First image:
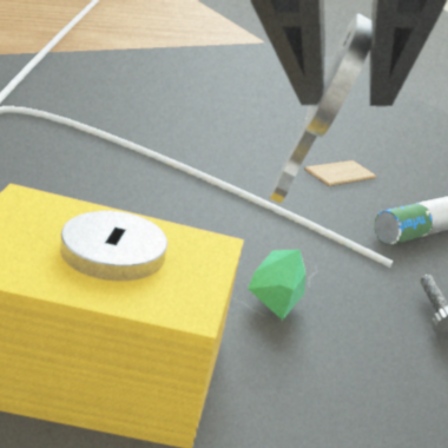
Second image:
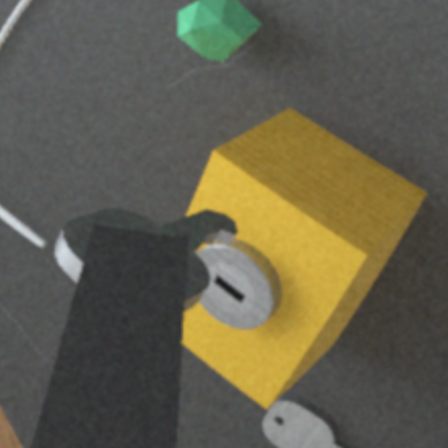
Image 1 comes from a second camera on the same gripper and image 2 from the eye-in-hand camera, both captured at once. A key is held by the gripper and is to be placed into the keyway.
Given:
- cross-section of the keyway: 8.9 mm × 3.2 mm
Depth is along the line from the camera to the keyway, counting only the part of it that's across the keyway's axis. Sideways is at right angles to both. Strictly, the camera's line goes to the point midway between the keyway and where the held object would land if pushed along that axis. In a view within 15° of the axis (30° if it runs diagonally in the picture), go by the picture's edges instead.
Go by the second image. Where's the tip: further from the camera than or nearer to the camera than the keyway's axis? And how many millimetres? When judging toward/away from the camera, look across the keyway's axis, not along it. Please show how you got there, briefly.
The second image: tip at x=227, y=222, keyway at x=229, y=288
The first image: tip at x=275, y=198, keyway at x=115, y=236
Let g be the gap along the axis, d the offset away from the second image's camera, and s the offset downward in the second image
s ≈ -12.4 mm
In the second image it looks -8.0 mm out along the axis: 0.73 g + 0.68 d + 0.03 s = -8.0
In the first image it looks 33.4 mm across the axis (right is positive): -0.82 d - 0.57 s = 33.4
Solving: g = 19.5 mm, d = -32.1 mm
Answer: 32.1 mm nearer

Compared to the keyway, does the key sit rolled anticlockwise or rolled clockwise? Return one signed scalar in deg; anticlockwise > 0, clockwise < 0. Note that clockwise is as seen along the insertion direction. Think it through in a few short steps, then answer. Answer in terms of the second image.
Across its tip, its midline runs from x=222, y=219 to x=232, y=226
Matched to the keyway, that would run from x=222, y=219 to x=232, y=226
So it's rolled about 0°
Answer: 0

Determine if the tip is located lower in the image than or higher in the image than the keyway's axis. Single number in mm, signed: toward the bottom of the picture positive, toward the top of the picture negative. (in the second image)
-12.4

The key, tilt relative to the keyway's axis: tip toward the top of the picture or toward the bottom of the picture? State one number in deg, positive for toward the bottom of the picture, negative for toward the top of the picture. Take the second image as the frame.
4

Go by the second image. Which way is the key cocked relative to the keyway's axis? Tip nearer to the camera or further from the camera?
Further
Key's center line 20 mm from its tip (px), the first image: x=314, y=122
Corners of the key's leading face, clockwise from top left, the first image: x=270, y=193, x=281, y=198, x=280, y=203, x=269, y=198
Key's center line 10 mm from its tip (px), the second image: x=200, y=234
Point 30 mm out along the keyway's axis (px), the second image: x=146, y=347
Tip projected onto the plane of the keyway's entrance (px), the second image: x=279, y=187
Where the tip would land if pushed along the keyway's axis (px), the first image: x=258, y=269

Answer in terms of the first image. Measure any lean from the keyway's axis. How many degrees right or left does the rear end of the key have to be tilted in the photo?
12° left.

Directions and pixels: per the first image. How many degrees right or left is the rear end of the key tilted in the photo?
12° right.
